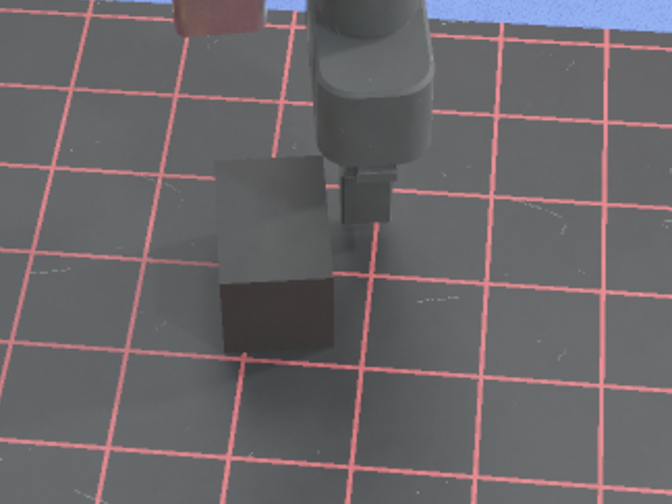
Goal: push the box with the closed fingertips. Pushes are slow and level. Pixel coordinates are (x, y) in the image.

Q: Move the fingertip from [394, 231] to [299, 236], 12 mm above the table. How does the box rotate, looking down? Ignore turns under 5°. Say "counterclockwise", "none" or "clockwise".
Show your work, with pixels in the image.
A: In the image, it goes mostly left.
The center of mass is at [273, 253]. Projected to the push's height, it's at [274, 270].
The push's line passes above the center of mass.
Pushing left, above the center of mass, turns it counterclockwise.
Answer: counterclockwise
